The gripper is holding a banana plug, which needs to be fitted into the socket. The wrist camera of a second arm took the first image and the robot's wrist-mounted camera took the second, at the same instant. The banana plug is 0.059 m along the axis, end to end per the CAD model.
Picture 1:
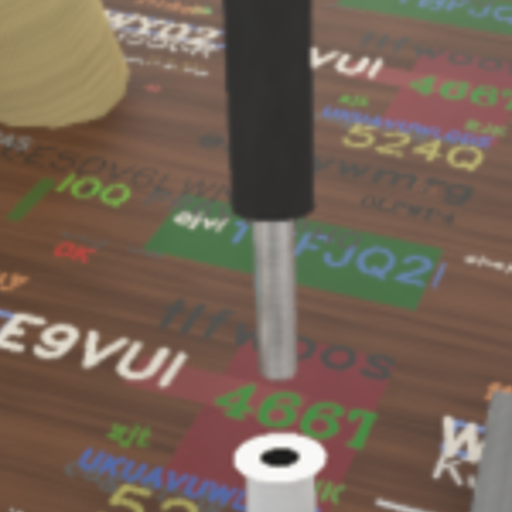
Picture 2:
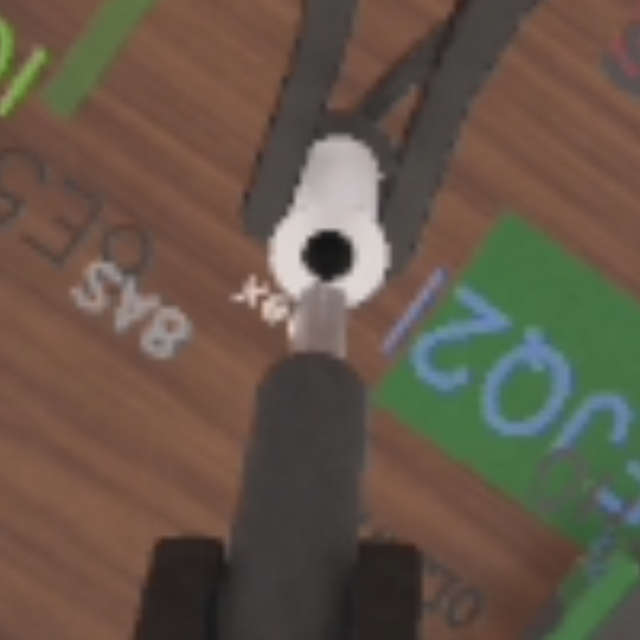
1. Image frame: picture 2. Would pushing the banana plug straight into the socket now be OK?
Yes. It's lined up and straight, so slide it straight in.
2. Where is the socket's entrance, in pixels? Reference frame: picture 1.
[280, 457]
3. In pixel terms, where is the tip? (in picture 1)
[277, 374]
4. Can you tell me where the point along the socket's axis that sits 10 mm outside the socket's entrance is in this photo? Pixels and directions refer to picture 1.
[277, 373]
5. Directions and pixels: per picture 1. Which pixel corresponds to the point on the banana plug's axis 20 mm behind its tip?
[272, 187]
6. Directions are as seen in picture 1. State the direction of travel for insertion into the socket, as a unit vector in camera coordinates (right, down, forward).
[0.00, 0.90, 0.44]
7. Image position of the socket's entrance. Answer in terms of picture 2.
[328, 255]
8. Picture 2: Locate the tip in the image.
[323, 302]
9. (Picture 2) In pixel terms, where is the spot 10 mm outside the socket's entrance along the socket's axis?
[323, 303]
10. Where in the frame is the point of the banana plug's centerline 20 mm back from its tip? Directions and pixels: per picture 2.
[309, 414]
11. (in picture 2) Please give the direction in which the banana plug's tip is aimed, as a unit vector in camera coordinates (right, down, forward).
[0.01, -0.37, 0.93]
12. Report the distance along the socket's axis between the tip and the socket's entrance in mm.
10 mm
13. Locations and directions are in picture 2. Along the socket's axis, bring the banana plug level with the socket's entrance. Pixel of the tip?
[328, 255]
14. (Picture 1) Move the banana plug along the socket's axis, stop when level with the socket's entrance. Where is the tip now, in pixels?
[280, 457]
